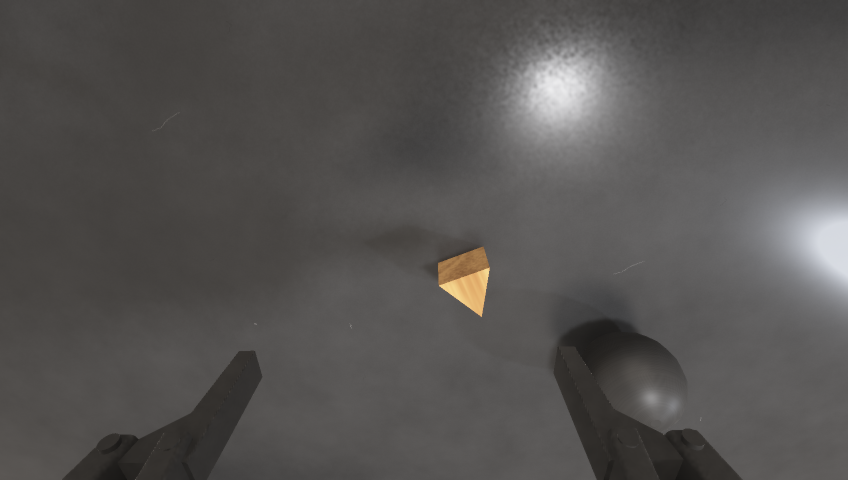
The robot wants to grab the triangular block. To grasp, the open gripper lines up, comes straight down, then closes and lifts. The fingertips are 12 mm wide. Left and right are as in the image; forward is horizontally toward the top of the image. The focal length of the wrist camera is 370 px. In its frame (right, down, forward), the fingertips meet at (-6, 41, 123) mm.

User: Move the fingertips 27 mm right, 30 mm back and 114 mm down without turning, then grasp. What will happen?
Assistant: It's held firmly, and lifts cleanly.
